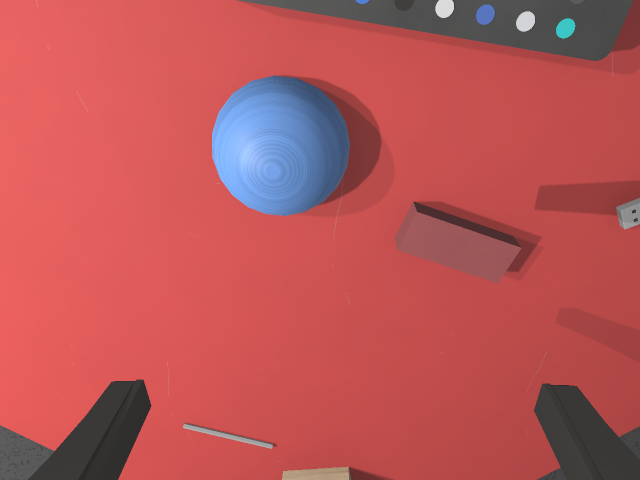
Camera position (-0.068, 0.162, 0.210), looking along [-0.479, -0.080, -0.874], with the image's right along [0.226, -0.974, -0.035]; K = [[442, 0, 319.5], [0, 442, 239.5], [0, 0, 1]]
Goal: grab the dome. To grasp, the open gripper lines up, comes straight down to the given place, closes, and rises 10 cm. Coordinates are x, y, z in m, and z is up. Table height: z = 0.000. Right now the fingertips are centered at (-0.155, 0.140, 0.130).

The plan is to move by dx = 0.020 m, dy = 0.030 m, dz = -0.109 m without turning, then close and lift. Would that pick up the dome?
No.

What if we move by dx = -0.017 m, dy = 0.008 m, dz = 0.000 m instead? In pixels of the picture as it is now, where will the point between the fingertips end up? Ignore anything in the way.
(293, 430)

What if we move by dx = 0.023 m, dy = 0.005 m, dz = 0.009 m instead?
(341, 348)

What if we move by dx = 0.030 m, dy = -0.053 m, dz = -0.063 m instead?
(503, 224)

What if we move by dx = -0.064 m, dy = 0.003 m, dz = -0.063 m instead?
(298, 378)

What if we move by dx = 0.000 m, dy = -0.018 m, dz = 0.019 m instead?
(418, 476)

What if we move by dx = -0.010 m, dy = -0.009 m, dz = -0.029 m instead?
(358, 351)

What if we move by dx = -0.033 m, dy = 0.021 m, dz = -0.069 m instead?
(271, 310)
